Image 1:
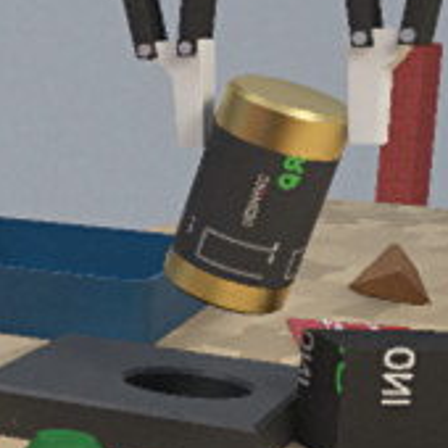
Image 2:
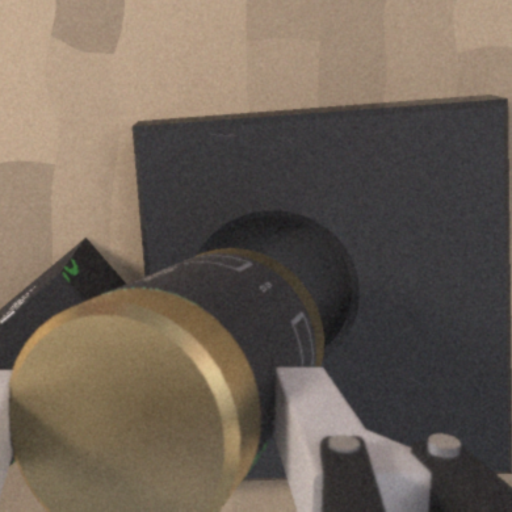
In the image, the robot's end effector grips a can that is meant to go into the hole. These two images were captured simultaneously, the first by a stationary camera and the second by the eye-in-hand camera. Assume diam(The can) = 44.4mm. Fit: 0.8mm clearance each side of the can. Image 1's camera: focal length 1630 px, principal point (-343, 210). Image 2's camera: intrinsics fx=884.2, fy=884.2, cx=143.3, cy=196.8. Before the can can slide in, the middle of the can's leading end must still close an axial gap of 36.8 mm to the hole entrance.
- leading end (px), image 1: (221, 289)
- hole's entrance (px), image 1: (187, 382)
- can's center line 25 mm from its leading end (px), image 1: (244, 228)
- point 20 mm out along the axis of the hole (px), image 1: (191, 330)
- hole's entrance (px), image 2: (272, 294)
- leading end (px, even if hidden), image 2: (237, 334)
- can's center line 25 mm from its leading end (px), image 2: (206, 358)
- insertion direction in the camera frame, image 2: [0.10, -0.18, 0.98]
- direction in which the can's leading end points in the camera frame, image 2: [0.38, -0.07, 0.92]
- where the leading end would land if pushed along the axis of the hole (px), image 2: (237, 292)
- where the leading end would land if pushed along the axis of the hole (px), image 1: (214, 386)
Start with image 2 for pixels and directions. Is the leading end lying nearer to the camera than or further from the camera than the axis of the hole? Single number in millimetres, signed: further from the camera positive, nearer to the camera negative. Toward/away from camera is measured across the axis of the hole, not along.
-1.1
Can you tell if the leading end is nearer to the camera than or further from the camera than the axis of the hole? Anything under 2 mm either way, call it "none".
none
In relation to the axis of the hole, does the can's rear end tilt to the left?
yes
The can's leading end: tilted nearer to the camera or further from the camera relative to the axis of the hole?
further
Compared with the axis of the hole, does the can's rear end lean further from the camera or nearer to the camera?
nearer
